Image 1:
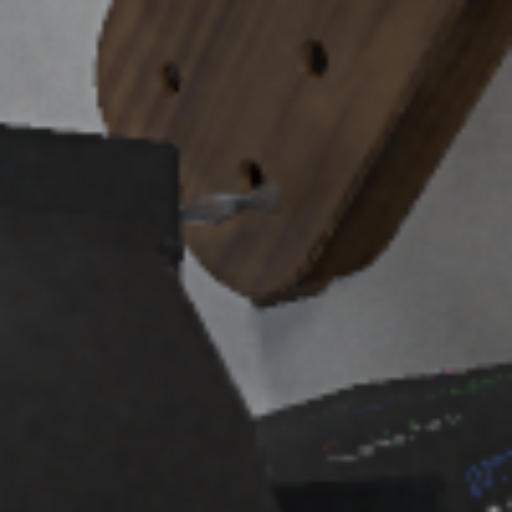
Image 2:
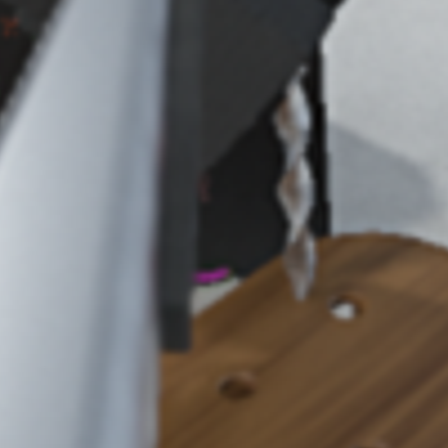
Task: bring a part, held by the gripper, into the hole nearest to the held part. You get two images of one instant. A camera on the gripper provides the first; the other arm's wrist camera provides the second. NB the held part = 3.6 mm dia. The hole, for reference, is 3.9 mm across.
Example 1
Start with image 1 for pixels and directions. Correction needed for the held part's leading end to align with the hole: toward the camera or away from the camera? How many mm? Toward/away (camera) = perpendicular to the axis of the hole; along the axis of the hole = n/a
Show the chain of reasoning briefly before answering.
Image 1: leading end at [276, 197], hole at [249, 178]
Image 2: leading end at [300, 290], hole at [348, 304]
Let g be the gap along the axis, d the offset away from image 1's camera, and s the offset downward in image 1
s ≈ 2.7 mm
In image 1 it looks -2.7 mm out along the axis: 0.75 g + 0.66 d - 0.01 s = -2.7
In image 2 it looks -5.3 mm across the axis (right is positive): 0.99 d - 0.16 s = -5.3
Solving: g = 0.8 mm, d = -4.9 mm
Final answer: Away, 4.9 mm
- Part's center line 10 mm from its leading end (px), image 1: [211, 210]
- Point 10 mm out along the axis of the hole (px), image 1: [184, 190]
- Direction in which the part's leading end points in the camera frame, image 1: [0.78, -0.12, 0.61]
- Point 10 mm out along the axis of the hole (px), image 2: [345, 229]
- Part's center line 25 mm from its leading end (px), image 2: [290, 98]
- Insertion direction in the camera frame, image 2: [0.04, 0.91, 0.42]
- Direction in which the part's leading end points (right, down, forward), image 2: [0.04, 0.91, 0.42]
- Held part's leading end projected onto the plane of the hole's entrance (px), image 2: [301, 296]
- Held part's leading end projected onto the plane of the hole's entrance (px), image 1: [281, 196]
